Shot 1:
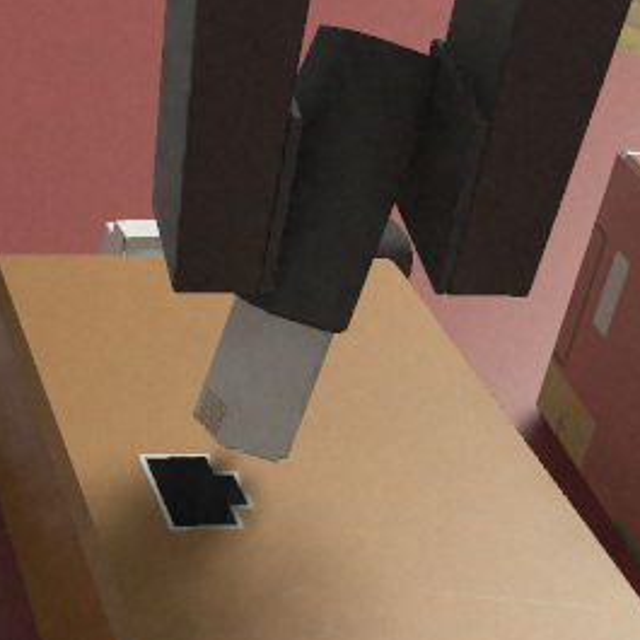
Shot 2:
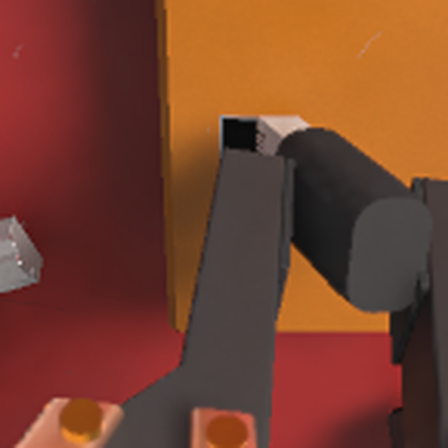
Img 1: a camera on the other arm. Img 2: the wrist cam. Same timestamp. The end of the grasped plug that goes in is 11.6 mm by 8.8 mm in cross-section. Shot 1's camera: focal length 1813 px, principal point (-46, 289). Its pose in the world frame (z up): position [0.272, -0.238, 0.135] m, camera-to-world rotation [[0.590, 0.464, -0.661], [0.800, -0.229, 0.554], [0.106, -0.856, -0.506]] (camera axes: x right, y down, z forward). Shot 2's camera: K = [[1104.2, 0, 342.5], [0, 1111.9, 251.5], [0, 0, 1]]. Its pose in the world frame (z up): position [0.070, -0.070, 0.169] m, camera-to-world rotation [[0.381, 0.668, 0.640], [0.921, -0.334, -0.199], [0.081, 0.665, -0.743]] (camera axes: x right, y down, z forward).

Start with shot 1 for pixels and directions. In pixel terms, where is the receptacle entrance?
(190, 490)
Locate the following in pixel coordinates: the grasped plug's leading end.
(233, 439)
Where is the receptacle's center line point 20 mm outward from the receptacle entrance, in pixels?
(224, 332)
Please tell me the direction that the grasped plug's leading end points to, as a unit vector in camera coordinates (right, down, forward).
[-0.32, 0.94, 0.14]
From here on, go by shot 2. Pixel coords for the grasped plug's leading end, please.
(275, 151)
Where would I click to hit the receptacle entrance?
(243, 149)
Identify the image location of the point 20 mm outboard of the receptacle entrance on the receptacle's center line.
(245, 228)
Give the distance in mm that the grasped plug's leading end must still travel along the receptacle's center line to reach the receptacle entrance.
4.5 mm
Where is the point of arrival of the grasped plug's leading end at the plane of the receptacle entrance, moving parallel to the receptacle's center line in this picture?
(274, 134)
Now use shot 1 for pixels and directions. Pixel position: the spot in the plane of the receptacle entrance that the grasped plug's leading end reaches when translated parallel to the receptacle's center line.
(225, 473)
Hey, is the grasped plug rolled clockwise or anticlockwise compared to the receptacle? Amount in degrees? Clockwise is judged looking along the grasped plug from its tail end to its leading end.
Clockwise, 6°
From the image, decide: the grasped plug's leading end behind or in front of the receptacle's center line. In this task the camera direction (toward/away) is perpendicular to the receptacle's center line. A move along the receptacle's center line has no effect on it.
Behind
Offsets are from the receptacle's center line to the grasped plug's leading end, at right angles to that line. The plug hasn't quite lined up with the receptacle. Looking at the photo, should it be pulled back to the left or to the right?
It should be pulled back to the left.
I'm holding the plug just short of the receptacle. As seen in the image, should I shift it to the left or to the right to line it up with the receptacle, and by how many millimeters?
To the left, 3.3 mm
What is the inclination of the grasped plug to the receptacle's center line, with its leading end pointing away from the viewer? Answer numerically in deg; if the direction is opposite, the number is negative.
-24
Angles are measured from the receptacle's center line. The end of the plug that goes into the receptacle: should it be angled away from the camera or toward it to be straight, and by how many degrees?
Away from the camera, 24°
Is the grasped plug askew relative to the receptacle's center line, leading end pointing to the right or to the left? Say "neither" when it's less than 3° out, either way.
Left
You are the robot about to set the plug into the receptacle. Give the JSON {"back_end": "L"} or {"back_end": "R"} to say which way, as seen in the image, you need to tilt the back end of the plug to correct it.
{"back_end": "L"}
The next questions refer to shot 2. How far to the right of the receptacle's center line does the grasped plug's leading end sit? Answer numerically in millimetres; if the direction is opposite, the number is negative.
+5.1
